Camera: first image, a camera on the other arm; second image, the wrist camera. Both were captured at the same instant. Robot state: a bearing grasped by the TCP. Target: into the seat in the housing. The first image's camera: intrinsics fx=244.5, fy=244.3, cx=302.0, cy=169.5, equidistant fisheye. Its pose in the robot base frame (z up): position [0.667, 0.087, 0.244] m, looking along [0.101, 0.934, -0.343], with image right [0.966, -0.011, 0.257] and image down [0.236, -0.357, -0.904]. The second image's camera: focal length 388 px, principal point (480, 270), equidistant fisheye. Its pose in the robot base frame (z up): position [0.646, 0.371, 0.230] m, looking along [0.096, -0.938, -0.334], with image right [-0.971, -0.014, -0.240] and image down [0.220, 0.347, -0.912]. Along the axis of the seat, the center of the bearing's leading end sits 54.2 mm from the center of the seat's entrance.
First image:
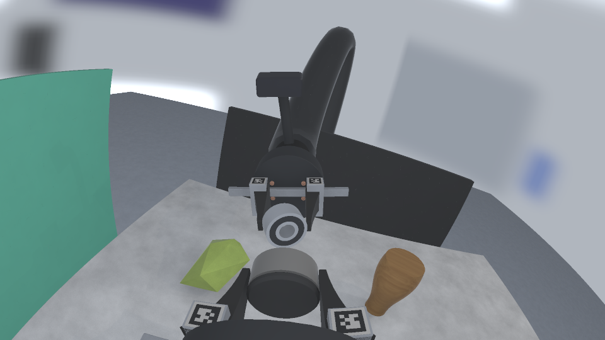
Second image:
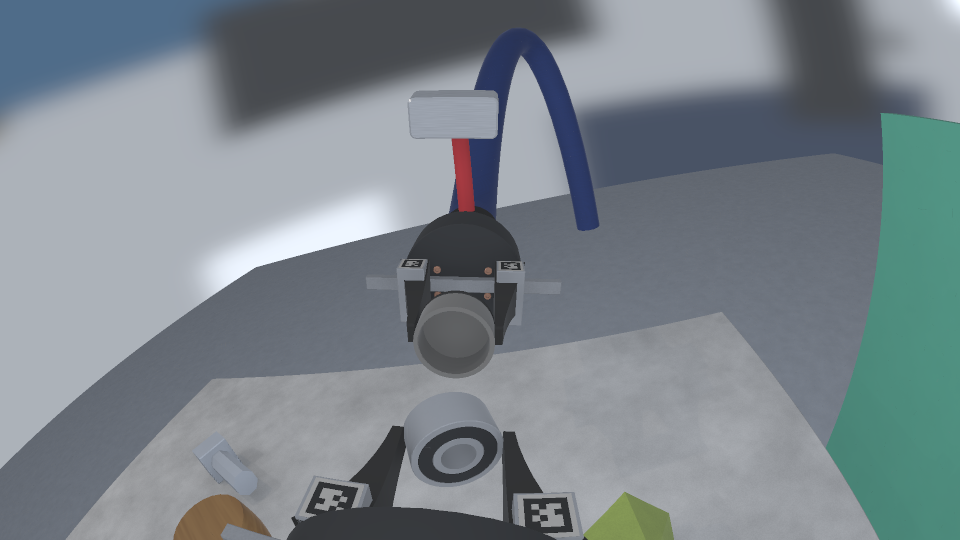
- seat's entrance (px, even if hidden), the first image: (285, 271)
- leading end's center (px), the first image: (287, 231)
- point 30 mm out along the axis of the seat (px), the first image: (287, 242)
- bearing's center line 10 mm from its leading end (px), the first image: (283, 225)
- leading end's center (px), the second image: (447, 427)
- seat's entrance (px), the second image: (453, 344)
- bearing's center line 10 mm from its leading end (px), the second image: (453, 443)
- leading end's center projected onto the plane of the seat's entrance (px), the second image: (457, 359)
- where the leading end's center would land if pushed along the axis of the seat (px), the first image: (283, 280)
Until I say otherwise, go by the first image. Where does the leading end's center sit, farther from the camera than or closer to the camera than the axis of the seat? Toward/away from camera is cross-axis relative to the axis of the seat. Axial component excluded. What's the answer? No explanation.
farther
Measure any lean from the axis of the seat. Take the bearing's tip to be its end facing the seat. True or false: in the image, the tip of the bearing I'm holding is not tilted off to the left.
True
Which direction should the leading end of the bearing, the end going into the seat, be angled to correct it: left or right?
left
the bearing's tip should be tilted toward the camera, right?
no
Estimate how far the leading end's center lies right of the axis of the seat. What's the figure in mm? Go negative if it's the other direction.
-0.9
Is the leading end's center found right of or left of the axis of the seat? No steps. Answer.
left
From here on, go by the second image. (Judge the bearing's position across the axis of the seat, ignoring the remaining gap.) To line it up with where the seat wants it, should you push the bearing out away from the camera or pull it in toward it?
Pull in
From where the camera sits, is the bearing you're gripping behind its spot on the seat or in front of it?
Behind
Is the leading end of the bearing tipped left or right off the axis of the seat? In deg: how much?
19° left
